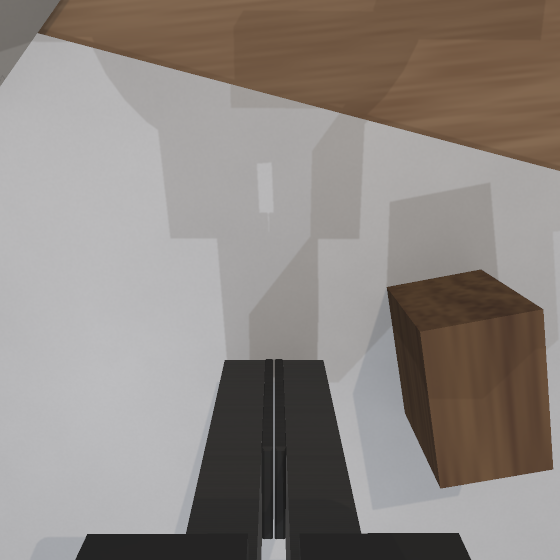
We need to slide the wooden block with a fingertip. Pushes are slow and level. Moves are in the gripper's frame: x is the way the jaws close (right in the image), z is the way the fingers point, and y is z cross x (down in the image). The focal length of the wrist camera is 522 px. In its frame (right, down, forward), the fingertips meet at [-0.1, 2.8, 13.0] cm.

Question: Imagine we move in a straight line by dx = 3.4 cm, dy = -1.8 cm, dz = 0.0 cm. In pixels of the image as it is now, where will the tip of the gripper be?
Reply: [417, 327]

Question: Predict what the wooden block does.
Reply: It slides, and turns clockwise by about 15° (seen from above).
